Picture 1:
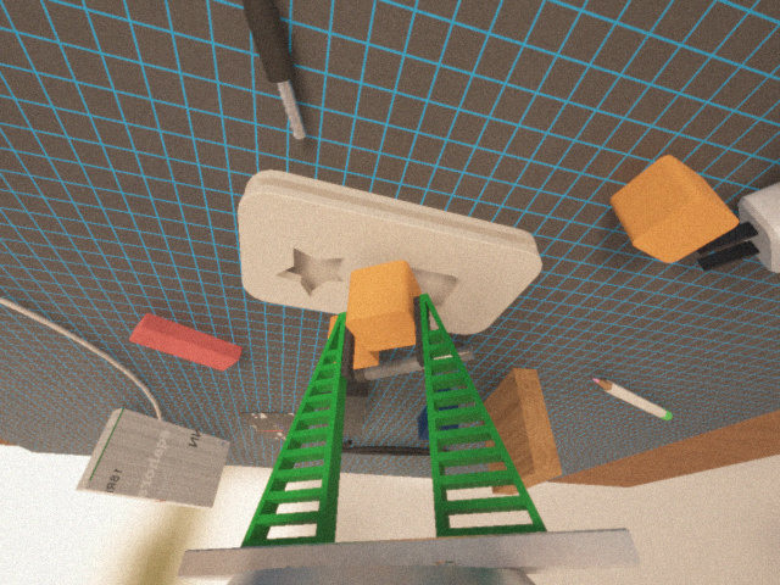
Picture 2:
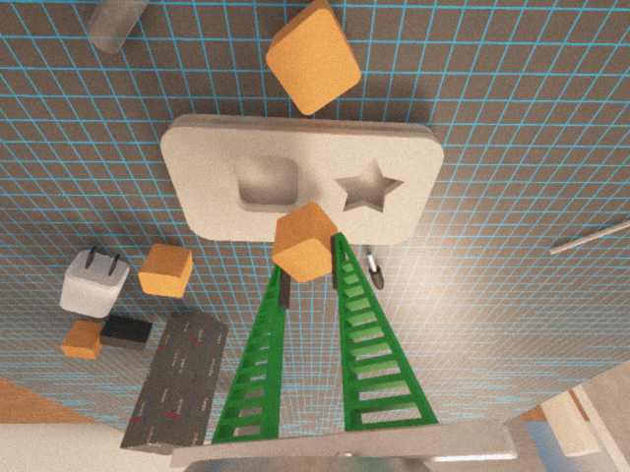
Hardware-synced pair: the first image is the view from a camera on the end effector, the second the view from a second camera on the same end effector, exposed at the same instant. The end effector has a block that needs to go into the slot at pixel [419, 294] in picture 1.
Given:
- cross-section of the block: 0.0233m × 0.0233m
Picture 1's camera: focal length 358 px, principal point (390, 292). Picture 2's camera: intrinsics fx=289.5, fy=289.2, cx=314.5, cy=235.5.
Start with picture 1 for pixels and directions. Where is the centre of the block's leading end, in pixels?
(387, 283)

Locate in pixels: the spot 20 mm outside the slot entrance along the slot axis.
(421, 331)

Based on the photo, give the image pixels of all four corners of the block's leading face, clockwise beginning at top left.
(348, 271), (406, 258), (423, 294), (370, 305)

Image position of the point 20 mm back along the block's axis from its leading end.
(386, 326)

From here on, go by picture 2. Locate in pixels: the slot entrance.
(266, 186)

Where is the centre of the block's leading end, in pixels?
(307, 226)

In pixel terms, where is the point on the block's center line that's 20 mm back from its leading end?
(307, 257)

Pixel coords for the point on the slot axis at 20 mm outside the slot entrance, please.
(261, 214)

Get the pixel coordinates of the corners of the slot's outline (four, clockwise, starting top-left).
(230, 157), (298, 160), (297, 210), (239, 209)

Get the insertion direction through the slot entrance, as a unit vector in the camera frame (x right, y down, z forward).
[-0.01, -0.72, 0.70]

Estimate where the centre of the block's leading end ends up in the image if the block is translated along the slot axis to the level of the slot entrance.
(307, 212)

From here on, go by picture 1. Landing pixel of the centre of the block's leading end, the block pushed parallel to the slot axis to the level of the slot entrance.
(387, 264)

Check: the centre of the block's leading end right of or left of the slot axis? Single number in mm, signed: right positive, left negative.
-13.9

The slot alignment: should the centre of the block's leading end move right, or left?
Right

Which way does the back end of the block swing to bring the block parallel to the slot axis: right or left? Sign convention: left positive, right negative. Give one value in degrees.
0

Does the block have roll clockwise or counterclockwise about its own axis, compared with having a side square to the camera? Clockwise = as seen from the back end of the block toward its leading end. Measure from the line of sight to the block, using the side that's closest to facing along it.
Counterclockwise

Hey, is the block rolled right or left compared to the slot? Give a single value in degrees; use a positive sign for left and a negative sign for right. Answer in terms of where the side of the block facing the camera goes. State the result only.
36

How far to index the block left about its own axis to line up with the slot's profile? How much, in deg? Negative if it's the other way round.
-36

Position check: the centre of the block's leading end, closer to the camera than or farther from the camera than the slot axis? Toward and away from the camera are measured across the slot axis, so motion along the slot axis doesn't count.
Closer
